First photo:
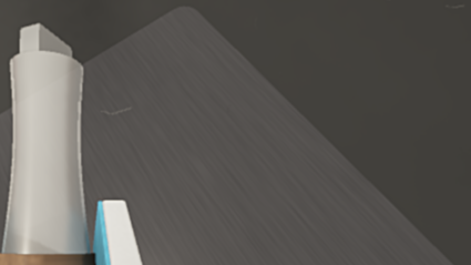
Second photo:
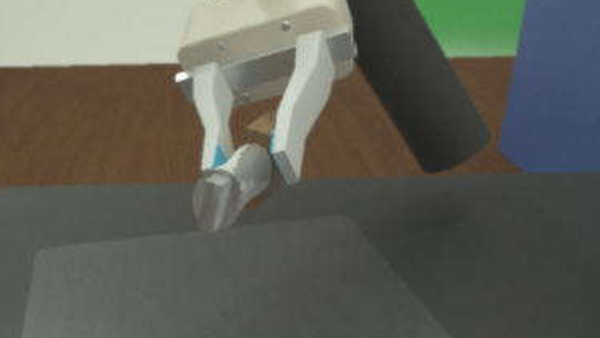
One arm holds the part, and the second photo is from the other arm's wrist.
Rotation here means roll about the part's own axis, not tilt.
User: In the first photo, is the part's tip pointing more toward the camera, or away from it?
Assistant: Away

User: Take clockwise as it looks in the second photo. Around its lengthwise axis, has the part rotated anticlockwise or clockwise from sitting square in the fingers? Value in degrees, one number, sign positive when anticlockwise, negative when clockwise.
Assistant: -30.6

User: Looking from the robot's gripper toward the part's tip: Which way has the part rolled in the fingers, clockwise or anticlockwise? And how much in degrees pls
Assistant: Anticlockwise, 30.6°
